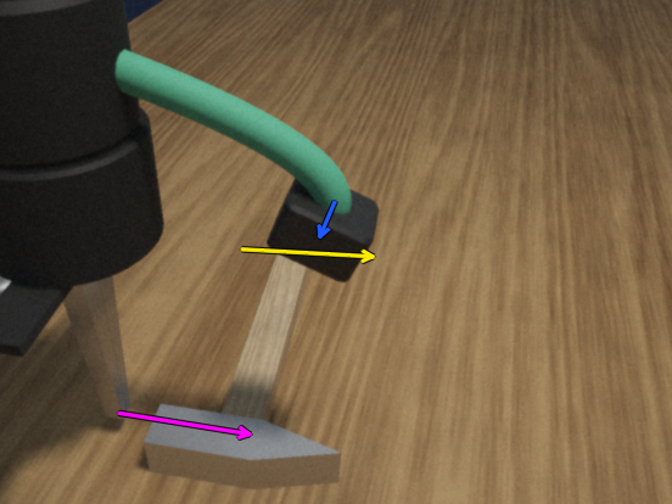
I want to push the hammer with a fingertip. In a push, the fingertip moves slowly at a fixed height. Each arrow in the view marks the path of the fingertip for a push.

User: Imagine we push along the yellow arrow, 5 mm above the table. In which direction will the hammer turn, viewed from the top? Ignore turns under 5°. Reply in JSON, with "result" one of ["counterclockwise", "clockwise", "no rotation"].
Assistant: {"result": "clockwise"}
